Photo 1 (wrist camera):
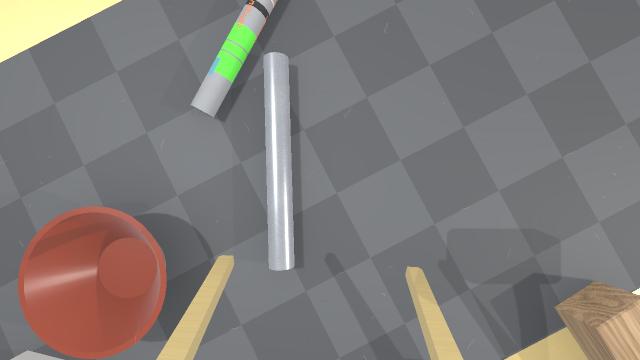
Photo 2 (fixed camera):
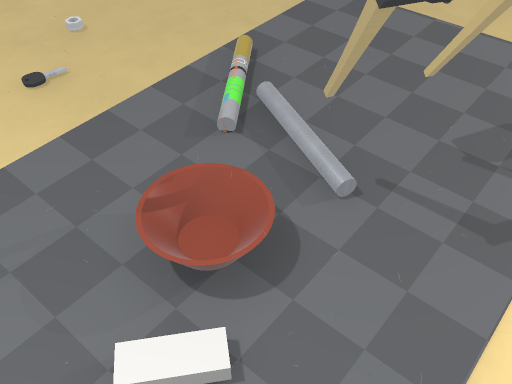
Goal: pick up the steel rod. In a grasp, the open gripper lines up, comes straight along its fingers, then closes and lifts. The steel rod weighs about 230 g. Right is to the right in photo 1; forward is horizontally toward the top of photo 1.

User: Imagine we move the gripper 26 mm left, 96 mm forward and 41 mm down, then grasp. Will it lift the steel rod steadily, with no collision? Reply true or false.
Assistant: false

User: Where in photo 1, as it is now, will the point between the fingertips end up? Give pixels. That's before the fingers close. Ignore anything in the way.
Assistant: (274, 73)

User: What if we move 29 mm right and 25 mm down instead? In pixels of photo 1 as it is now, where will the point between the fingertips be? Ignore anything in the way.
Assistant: (378, 251)

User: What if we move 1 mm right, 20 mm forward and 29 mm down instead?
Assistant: (321, 209)

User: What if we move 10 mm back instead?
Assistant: (319, 289)

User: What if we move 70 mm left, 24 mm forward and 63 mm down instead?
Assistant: (211, 199)

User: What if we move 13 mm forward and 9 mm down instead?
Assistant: (319, 229)
